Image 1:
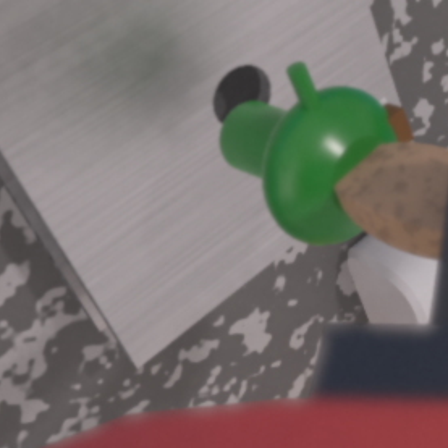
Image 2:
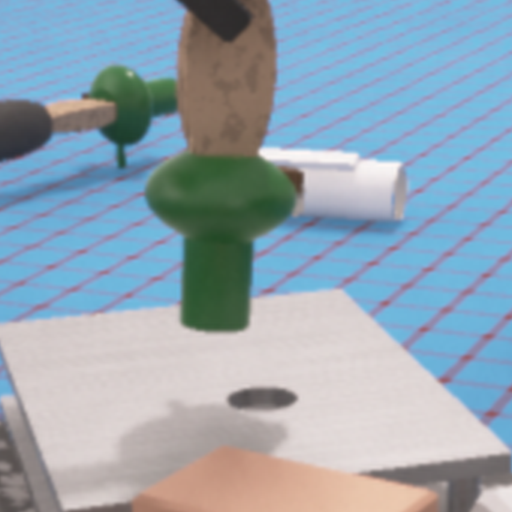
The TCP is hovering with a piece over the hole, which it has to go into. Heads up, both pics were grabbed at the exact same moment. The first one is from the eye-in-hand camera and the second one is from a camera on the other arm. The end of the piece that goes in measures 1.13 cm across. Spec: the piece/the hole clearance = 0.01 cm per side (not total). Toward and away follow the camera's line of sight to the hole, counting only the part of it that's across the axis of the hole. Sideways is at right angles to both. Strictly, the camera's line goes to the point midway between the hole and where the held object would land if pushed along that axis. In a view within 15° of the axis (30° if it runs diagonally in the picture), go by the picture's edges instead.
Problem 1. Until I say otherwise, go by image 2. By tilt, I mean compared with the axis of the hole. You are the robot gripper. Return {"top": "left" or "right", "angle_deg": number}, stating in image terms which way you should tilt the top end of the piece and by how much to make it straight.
{"top": "left", "angle_deg": 5}
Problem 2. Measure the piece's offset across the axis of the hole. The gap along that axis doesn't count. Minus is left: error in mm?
-7.2 mm
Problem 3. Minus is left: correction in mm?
7.2 mm
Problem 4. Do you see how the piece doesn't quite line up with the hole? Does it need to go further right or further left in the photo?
It needs to go further right.
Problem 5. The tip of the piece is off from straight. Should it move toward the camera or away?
away
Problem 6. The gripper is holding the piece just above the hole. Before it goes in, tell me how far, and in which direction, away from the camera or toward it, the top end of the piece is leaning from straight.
5 degrees, away from the camera
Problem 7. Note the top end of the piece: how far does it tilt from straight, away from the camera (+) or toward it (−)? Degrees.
5°
